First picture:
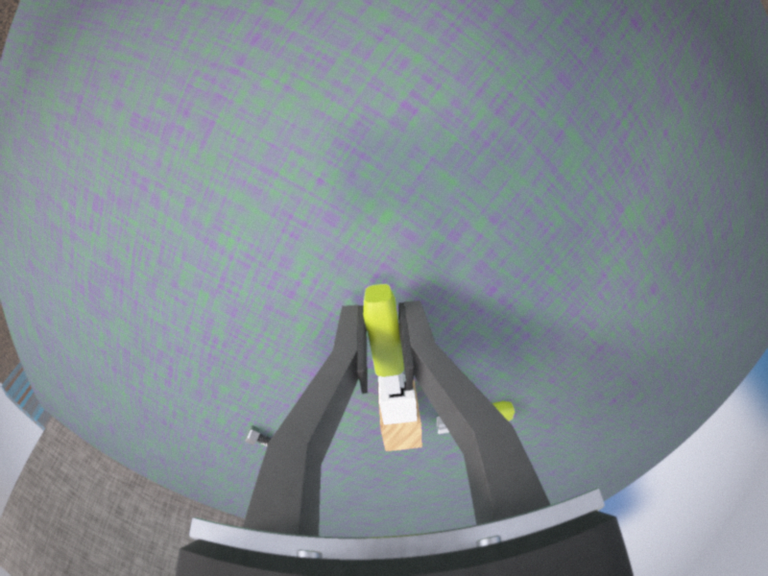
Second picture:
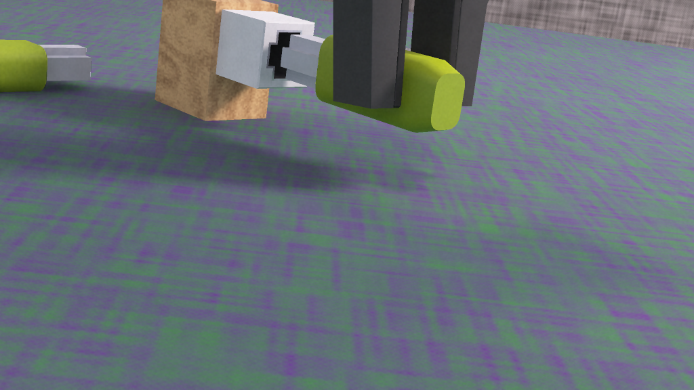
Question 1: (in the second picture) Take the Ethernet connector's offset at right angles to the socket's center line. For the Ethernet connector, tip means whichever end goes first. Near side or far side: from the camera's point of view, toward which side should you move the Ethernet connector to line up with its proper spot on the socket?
Near side

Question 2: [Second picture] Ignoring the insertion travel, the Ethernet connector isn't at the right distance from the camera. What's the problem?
It's too far from the camera.

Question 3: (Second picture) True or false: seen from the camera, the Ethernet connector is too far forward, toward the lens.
False
